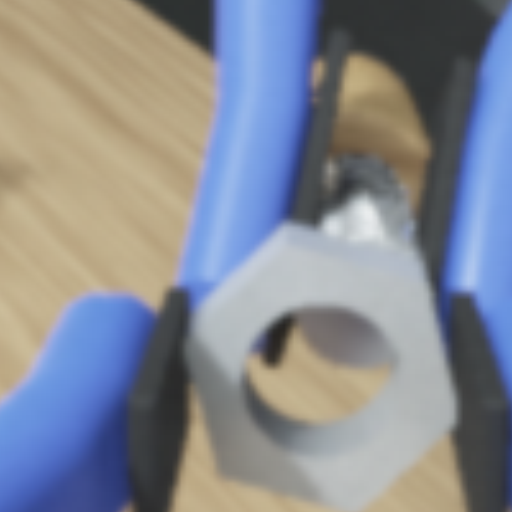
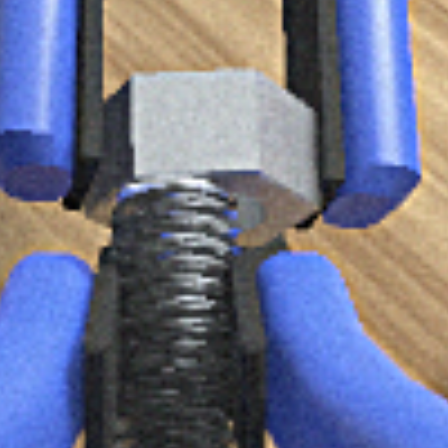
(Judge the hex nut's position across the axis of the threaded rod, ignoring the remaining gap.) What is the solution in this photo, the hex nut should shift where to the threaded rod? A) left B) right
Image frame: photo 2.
A
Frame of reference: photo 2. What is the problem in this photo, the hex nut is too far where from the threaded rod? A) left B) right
B
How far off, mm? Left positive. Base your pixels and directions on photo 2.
-2.1 mm
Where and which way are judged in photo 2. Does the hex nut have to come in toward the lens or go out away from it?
in
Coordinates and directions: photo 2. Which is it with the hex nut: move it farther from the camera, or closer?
Move it closer to the camera, 3.7 mm.
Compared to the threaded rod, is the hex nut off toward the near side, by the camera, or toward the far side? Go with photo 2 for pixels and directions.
Toward the far side, 3.7 mm.
